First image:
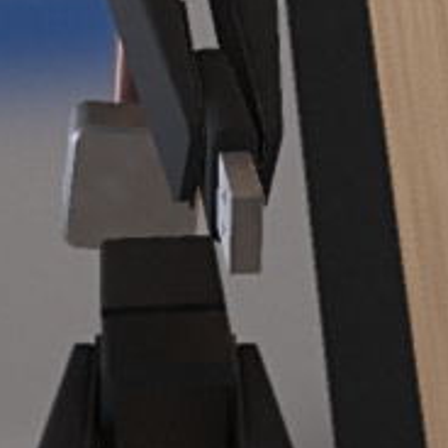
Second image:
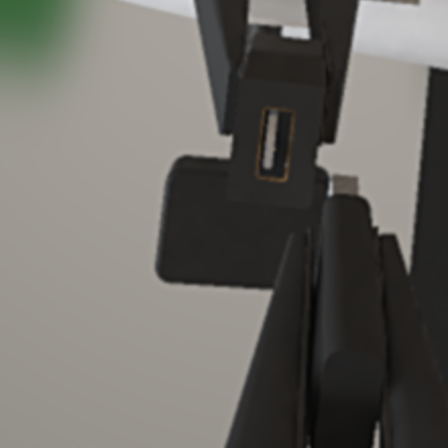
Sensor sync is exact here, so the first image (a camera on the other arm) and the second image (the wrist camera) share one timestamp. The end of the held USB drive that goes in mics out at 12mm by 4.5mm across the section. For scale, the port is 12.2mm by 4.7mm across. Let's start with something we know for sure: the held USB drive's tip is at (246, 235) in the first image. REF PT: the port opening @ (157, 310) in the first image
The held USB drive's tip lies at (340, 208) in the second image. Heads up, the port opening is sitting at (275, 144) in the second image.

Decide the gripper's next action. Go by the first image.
Swing the held USB drive's back end 2° to the near side, pivoting on its tip. Move the held USB drive 13.2 mm left and 6.2 mm to the far side. Then guide it straight in.
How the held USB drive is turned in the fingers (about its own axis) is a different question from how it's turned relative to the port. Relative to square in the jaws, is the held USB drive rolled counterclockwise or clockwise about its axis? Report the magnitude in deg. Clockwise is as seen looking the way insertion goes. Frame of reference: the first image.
Clockwise, 7°
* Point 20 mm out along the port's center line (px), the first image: (150, 220)
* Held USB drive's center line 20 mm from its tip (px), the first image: (226, 161)
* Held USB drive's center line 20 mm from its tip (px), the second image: (342, 281)
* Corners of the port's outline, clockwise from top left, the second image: (265, 108), (293, 111), (285, 179), (257, 176)
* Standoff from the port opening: 3.7 mm
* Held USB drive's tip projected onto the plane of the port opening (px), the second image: (340, 196)
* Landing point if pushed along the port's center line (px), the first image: (250, 253)
